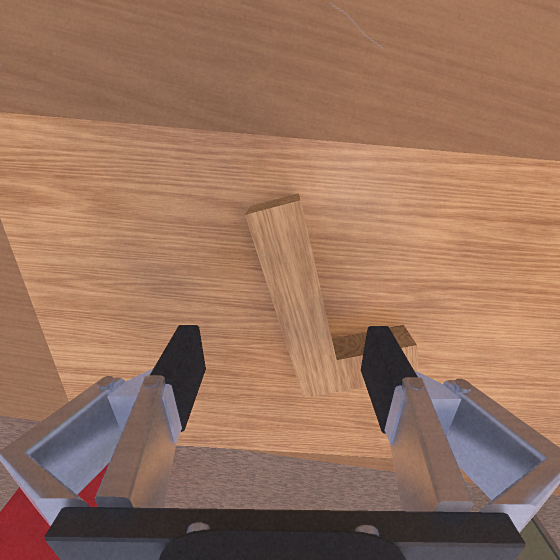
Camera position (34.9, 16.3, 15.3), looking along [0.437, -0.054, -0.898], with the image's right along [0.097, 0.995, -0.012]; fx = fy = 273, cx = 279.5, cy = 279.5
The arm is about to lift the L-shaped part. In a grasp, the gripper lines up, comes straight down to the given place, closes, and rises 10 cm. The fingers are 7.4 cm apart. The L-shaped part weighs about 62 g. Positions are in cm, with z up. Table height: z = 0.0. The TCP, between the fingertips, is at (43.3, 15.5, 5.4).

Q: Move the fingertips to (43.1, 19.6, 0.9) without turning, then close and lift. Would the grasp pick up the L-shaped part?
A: No.

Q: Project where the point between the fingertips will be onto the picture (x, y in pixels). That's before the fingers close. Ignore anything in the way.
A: (349, 291)

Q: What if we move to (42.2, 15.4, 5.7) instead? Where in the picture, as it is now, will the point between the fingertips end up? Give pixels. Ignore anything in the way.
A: (276, 334)

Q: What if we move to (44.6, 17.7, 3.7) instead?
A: (324, 343)

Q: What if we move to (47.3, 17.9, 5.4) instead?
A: (335, 405)

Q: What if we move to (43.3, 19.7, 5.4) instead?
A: (373, 342)

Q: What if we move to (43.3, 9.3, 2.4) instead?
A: (174, 320)

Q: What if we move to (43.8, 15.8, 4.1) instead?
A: (289, 339)

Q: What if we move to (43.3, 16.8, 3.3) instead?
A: (307, 320)

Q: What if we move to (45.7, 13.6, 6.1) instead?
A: (248, 400)
